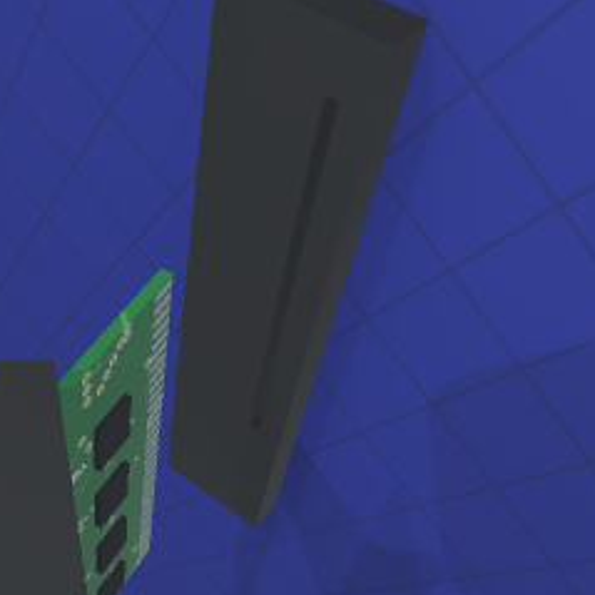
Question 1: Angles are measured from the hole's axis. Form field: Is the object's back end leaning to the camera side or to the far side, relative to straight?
The back end leans 4° to the camera side.
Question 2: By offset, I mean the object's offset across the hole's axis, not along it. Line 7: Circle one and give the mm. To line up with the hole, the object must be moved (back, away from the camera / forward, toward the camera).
Forward, toward the camera, 5 mm
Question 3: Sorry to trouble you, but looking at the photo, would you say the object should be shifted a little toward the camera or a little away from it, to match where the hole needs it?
toward
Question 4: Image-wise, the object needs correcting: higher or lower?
Higher
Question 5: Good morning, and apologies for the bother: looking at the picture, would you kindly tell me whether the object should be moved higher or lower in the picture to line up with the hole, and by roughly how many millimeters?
Higher, by 2 mm
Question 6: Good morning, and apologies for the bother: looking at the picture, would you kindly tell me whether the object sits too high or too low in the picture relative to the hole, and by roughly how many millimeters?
Too low, by 2 mm
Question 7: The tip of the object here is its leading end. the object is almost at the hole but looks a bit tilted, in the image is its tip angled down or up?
its tip is angled up.
